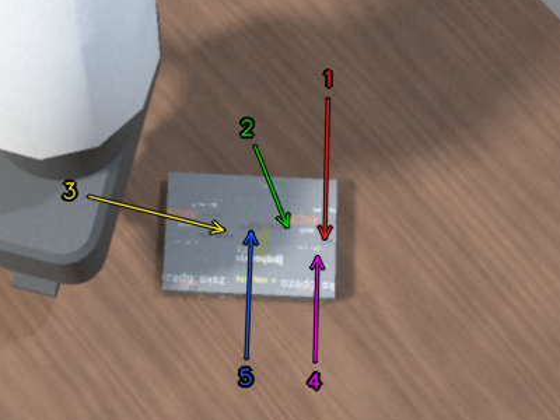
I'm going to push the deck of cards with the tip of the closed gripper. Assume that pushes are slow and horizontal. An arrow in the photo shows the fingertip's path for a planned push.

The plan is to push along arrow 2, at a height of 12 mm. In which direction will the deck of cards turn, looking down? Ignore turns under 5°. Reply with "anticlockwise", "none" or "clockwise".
clockwise
